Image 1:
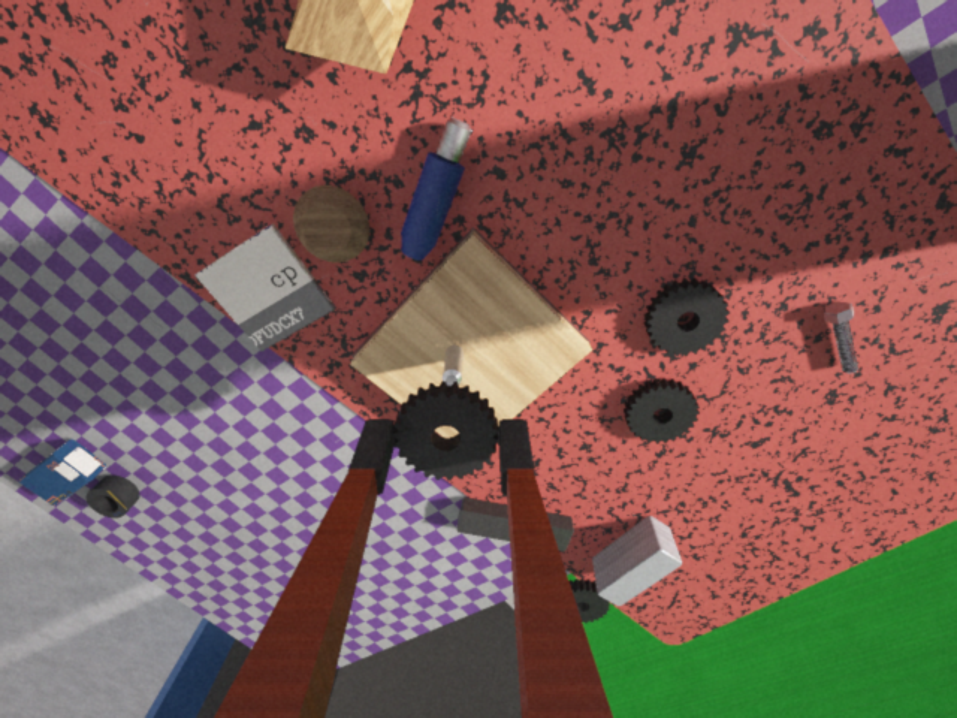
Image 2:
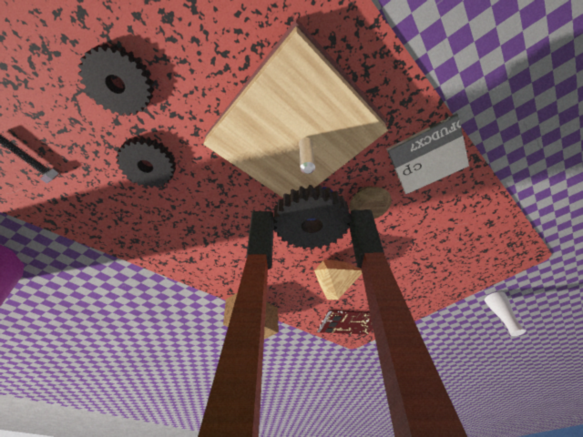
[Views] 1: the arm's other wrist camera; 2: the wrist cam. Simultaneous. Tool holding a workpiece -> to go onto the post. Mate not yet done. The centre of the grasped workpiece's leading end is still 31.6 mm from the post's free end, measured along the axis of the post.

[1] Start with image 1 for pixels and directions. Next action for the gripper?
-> It's lined up and straight, so slide it straight on.
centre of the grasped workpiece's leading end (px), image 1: (447, 425)
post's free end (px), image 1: (451, 380)
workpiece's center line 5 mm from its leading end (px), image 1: (446, 434)
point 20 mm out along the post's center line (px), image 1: (449, 407)
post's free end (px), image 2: (307, 169)
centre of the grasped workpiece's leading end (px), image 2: (311, 213)
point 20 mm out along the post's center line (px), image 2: (309, 195)
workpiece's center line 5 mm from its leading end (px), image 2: (311, 221)
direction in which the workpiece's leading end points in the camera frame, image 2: [-0.01, -0.72, 0.69]
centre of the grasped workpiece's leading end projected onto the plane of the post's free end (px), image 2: (307, 169)
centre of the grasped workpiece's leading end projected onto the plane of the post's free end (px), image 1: (452, 379)
